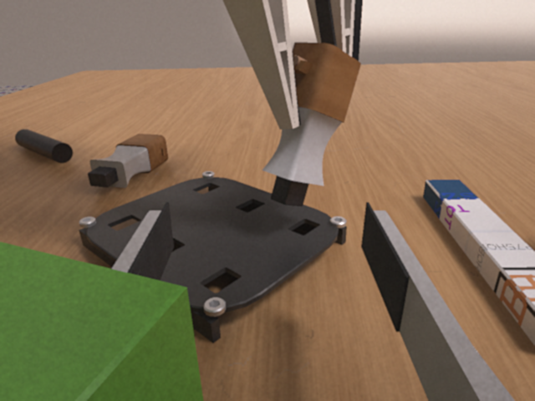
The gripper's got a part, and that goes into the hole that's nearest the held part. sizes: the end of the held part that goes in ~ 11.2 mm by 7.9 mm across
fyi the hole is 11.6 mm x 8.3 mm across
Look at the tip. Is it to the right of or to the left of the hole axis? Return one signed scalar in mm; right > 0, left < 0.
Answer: -6.8
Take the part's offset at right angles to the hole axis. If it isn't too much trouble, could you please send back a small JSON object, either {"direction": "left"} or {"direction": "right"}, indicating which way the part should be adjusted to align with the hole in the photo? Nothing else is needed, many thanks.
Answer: {"direction": "right"}
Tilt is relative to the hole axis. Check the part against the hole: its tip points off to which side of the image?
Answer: Left
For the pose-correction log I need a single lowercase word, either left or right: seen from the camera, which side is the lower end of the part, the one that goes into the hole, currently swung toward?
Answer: left
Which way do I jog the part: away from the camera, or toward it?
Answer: away
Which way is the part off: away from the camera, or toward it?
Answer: toward
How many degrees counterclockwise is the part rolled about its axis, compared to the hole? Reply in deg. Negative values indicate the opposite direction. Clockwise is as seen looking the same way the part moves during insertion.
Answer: -3
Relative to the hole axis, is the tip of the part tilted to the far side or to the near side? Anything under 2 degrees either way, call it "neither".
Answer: Near side
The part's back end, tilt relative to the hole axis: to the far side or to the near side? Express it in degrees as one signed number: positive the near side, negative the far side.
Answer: -19
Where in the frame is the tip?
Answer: (286, 202)
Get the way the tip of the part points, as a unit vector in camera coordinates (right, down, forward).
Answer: [-0.26, 0.95, 0.14]
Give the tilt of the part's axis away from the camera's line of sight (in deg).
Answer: 82 degrees
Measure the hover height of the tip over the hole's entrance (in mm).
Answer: 13.0 mm
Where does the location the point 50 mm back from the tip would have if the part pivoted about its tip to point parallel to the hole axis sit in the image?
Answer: (285, 61)
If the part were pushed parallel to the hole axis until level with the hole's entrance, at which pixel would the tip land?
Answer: (286, 233)
